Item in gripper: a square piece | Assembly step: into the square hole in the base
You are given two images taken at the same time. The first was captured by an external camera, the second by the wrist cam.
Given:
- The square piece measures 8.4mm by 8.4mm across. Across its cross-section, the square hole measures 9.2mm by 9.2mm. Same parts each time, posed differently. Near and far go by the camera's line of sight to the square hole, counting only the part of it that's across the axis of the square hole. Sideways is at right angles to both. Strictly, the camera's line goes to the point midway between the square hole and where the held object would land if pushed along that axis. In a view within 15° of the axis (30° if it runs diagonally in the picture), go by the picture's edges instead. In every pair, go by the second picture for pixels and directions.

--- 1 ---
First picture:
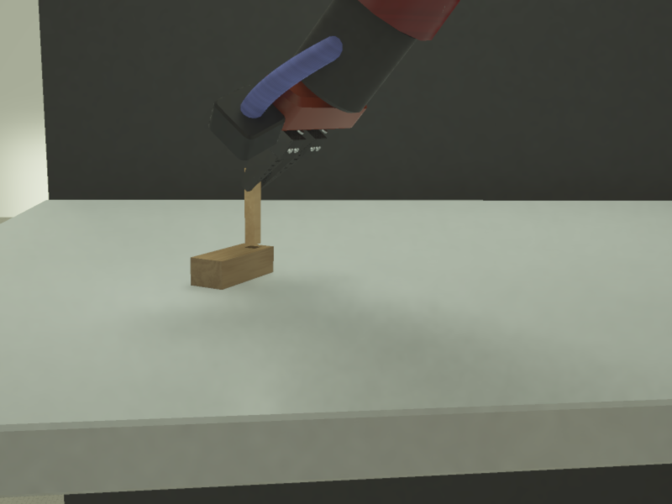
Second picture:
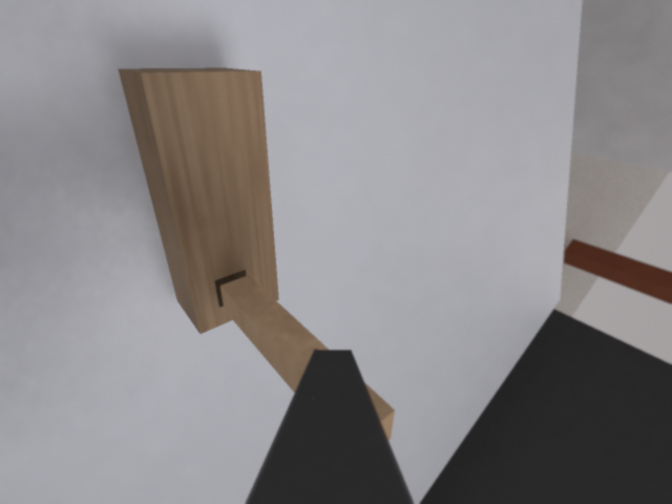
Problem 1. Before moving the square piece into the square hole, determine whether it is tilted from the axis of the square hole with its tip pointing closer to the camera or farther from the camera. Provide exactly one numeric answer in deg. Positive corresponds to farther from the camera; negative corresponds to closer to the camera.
0

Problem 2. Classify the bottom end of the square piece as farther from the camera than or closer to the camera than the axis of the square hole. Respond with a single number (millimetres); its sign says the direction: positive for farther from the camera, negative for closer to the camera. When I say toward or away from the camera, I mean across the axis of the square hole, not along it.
0.0

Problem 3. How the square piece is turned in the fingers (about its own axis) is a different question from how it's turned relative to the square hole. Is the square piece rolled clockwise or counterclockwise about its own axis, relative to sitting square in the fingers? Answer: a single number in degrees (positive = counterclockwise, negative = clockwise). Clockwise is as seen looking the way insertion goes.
0

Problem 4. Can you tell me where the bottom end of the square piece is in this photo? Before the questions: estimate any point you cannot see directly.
[236, 292]

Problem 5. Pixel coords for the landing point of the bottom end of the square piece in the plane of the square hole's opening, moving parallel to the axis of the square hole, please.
[232, 288]

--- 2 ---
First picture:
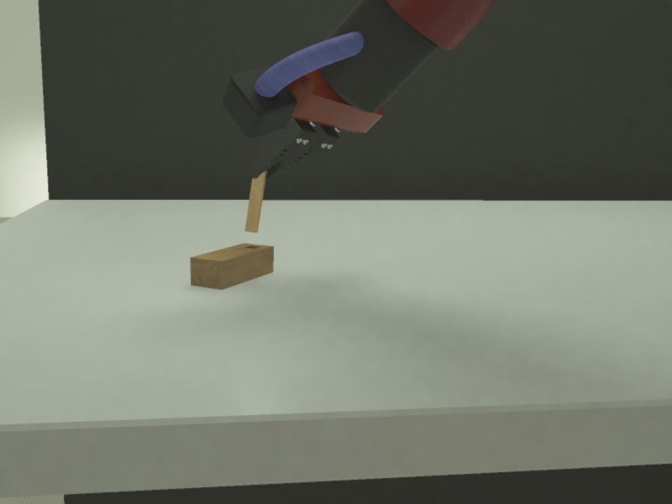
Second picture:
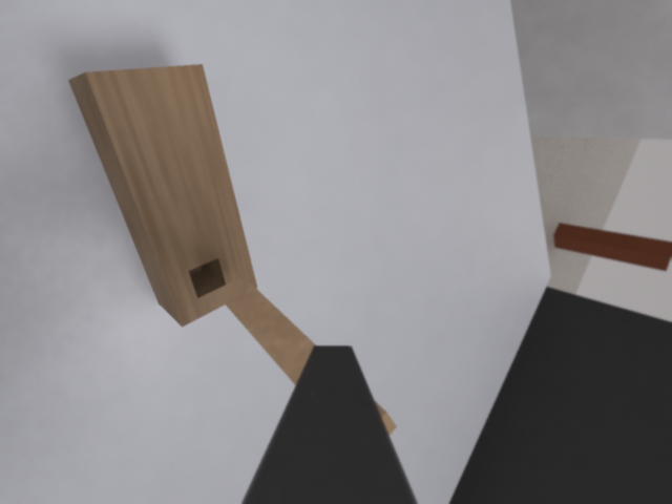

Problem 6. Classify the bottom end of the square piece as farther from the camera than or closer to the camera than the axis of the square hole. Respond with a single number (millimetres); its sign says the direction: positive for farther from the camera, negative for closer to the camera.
+3.3

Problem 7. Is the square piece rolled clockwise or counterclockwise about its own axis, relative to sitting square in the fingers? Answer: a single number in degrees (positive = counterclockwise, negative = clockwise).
+26

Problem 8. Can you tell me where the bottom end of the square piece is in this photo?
[236, 292]

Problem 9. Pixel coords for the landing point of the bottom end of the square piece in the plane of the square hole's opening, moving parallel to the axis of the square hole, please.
[218, 280]

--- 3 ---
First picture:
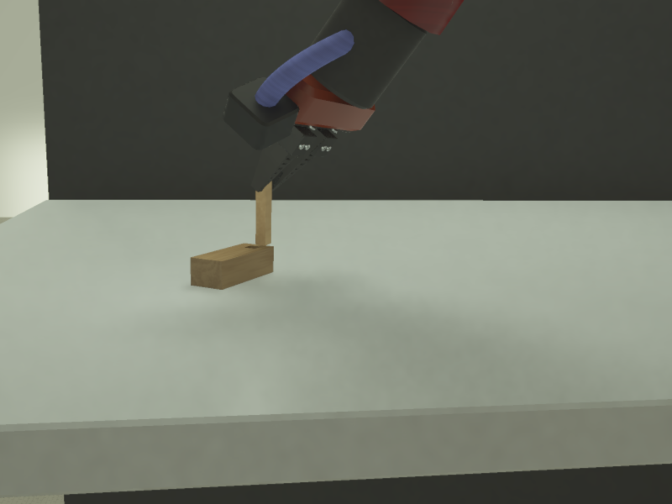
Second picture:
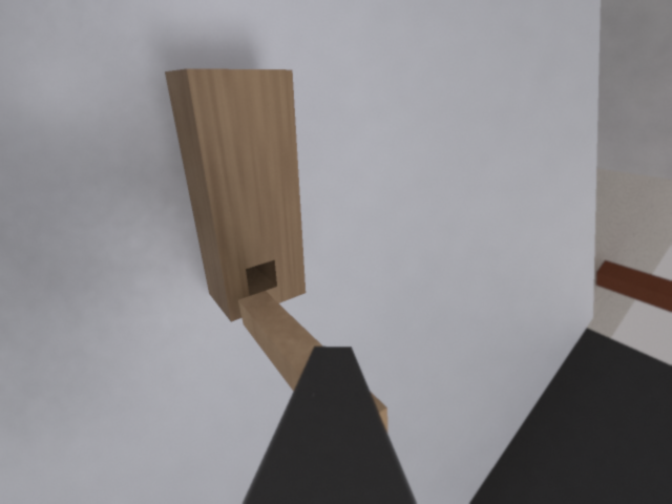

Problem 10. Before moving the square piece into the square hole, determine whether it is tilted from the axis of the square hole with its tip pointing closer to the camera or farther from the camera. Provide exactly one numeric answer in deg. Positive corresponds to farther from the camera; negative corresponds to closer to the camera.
+6

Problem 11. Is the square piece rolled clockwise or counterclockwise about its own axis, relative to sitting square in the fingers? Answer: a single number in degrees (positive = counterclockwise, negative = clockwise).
0

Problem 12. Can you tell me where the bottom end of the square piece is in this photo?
[254, 307]

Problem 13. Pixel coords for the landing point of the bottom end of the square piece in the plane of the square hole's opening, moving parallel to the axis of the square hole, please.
[251, 305]

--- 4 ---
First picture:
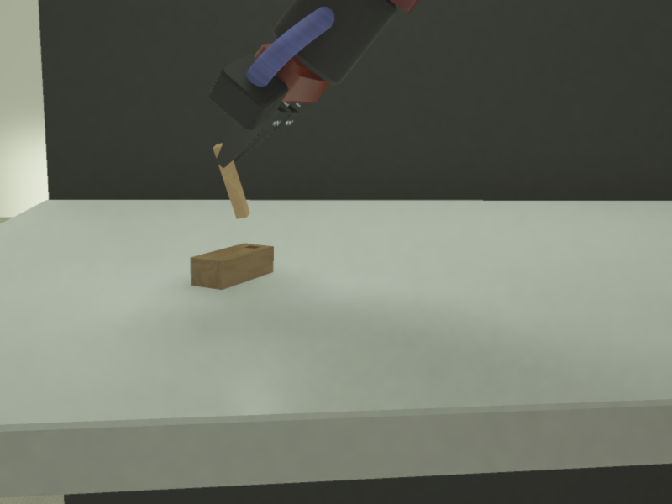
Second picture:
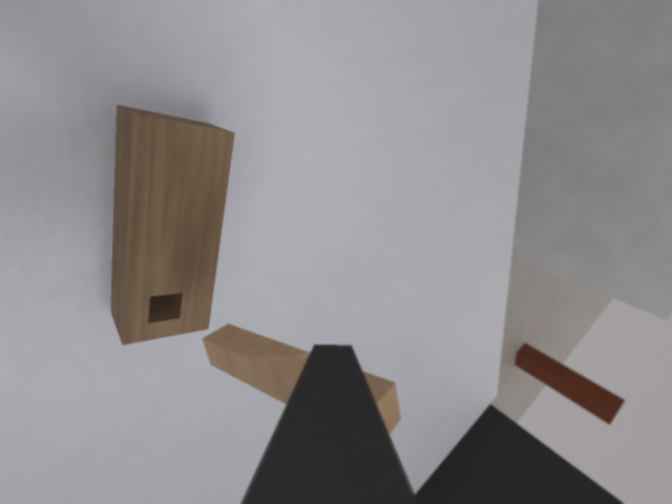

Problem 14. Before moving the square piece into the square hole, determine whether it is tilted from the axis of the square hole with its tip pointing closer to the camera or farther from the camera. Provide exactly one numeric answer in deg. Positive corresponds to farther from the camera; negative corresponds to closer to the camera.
+13

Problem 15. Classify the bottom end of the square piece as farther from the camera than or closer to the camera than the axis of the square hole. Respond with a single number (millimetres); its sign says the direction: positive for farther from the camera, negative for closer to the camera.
+4.1

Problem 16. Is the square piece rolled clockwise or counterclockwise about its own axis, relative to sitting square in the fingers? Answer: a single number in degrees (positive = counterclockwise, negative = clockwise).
-2

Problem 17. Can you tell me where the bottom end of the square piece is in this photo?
[219, 343]

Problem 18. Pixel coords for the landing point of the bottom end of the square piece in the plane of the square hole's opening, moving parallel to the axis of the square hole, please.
[192, 304]

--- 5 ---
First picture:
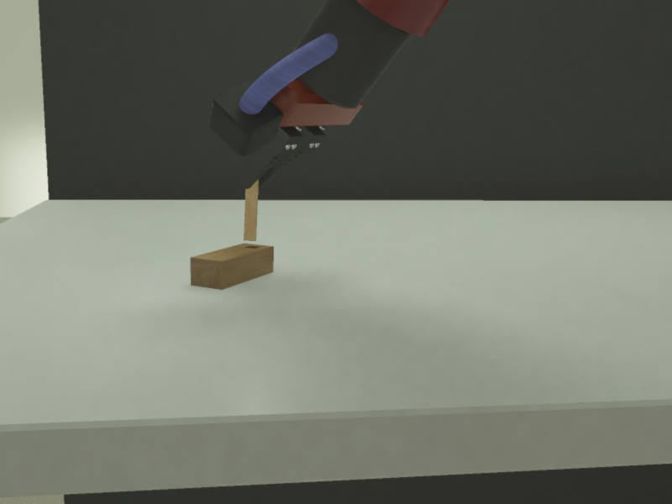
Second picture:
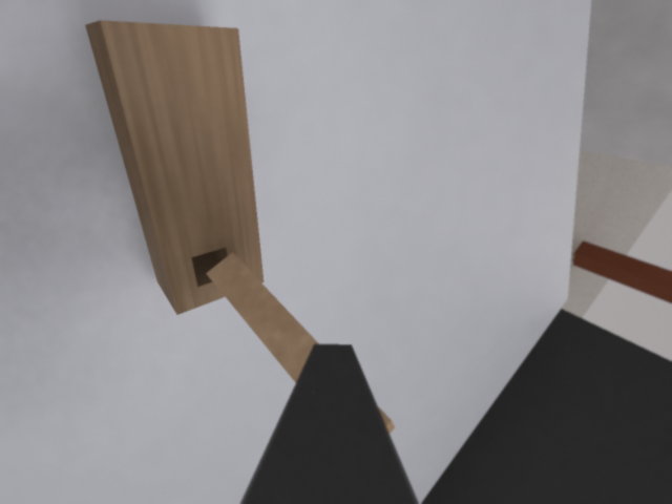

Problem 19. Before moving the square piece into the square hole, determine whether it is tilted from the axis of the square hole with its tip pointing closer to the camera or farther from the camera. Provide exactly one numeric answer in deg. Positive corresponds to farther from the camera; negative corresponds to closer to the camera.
-11

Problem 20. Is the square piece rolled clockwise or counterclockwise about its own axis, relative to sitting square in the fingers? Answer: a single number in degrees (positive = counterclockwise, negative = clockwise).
+27

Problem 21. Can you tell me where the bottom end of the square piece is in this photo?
[227, 271]

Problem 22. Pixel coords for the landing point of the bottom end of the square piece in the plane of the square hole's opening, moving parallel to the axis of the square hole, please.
[220, 264]
